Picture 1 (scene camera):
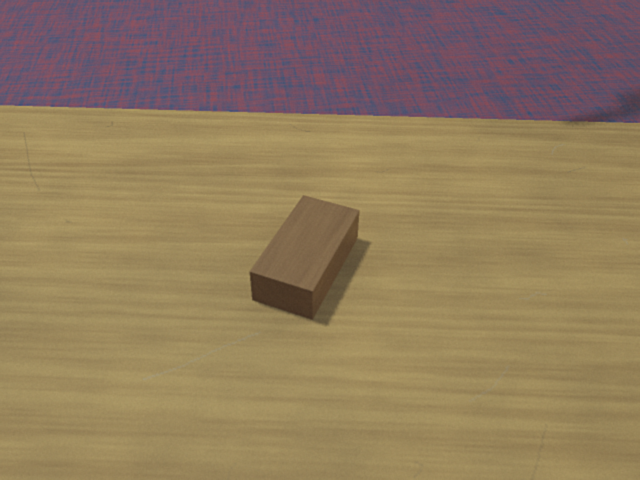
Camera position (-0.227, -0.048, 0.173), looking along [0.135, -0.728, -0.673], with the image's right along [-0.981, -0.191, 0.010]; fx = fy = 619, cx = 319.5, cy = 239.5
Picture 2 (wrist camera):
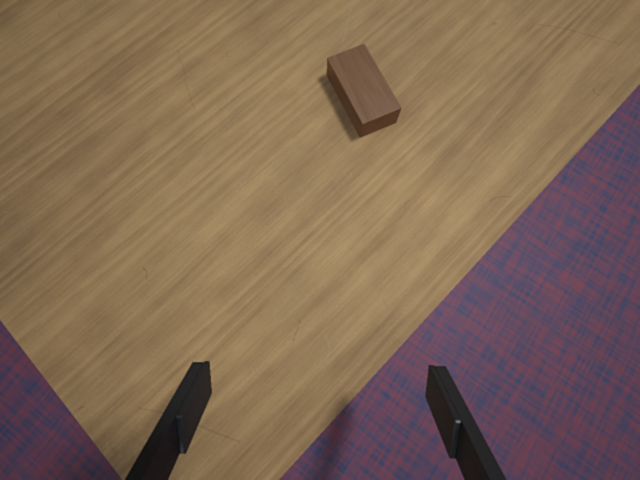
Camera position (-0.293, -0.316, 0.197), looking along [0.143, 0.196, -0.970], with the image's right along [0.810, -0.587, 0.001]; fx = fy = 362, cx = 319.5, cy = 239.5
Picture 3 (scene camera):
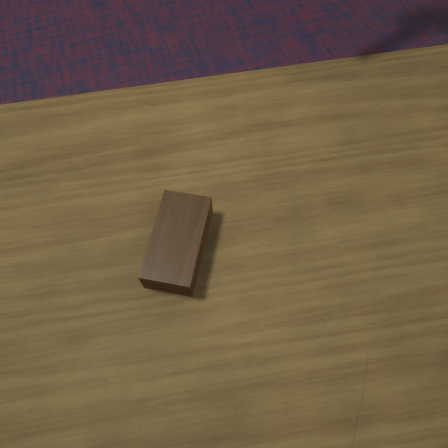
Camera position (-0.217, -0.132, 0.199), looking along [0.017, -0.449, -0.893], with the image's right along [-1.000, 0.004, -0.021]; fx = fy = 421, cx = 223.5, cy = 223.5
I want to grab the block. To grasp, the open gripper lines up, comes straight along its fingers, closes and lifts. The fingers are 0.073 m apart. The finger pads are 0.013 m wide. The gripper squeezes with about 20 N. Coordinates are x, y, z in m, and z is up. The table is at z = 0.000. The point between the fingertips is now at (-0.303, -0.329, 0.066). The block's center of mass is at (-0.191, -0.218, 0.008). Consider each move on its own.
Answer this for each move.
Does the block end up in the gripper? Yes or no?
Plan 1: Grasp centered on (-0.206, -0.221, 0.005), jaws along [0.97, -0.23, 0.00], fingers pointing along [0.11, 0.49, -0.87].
Yes
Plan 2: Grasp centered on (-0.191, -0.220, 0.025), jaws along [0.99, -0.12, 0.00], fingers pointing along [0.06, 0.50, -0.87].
No
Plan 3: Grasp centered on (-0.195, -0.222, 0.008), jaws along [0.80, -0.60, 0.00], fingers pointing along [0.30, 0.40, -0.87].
Yes
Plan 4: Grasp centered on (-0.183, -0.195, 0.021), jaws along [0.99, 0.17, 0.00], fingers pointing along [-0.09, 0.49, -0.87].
No
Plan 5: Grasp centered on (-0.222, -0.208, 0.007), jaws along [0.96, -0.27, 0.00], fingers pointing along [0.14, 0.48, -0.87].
No
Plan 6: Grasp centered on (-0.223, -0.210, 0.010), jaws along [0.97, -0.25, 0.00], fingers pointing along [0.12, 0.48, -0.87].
No
